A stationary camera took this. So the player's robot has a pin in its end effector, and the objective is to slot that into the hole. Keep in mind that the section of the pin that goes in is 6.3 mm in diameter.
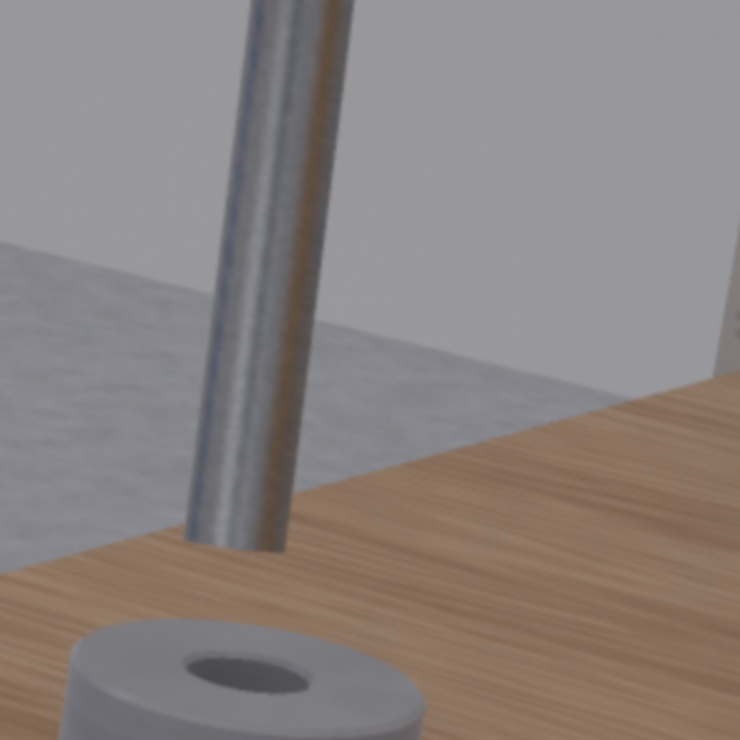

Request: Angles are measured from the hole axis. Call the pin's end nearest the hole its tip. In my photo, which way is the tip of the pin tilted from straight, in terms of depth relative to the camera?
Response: Toward the camera
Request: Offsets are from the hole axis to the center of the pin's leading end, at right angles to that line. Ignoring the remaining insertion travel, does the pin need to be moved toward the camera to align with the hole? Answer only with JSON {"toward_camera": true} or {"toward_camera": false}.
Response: {"toward_camera": false}
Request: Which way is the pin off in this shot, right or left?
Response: It's off to the left.
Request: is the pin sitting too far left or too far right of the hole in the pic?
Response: too far left
